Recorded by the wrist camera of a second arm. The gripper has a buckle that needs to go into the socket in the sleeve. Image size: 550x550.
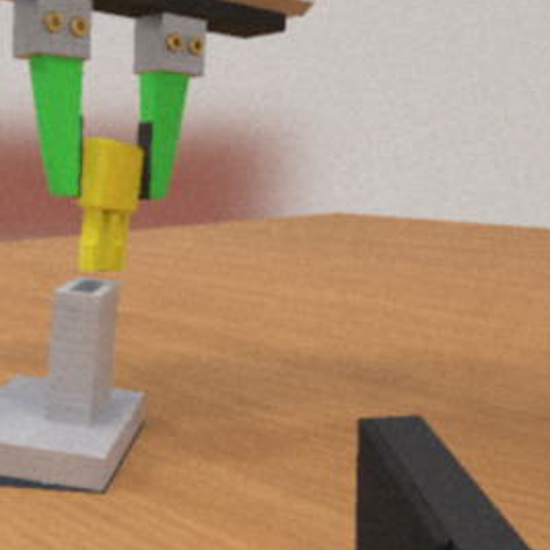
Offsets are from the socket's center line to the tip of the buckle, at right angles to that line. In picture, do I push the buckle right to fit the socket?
No
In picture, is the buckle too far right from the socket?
Yes
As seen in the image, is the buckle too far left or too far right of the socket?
Too far right
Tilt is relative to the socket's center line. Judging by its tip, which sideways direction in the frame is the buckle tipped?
Left
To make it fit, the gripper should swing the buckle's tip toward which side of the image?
Right
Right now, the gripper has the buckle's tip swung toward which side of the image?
Left
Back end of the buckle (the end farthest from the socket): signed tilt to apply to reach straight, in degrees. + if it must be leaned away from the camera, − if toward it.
-5°
